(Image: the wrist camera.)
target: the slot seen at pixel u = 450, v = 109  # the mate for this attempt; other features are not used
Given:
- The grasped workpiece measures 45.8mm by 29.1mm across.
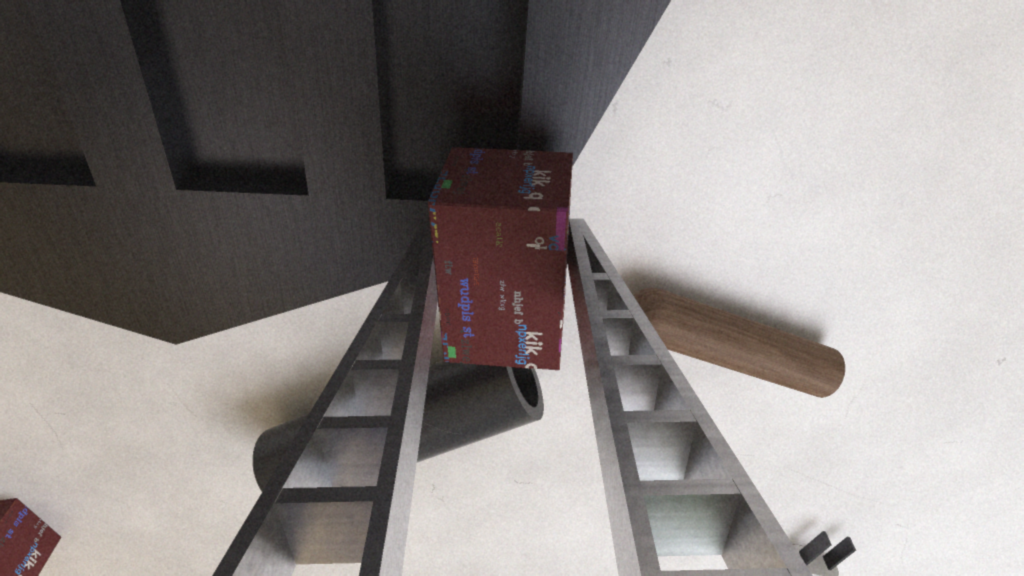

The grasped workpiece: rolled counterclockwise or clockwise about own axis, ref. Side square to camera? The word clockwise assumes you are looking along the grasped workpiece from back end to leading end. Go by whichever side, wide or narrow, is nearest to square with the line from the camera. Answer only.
counterclockwise
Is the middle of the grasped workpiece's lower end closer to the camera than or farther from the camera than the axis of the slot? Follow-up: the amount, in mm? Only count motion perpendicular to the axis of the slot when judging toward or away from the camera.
farther, 31 mm
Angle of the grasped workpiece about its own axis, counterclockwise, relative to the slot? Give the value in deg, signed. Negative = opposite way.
3.7
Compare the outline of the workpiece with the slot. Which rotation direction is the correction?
Clockwise
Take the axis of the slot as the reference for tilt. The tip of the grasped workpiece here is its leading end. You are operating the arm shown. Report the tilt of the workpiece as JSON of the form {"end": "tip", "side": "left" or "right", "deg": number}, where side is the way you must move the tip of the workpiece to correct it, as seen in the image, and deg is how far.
{"end": "tip", "side": "left", "deg": 7.4}
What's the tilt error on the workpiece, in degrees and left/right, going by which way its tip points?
7.4° right
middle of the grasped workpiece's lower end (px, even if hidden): [512, 230]
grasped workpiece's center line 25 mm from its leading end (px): [500, 288]
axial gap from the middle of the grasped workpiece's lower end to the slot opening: 3 mm
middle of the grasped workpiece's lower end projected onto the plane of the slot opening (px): [512, 223]
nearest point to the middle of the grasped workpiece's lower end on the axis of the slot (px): [449, 114]
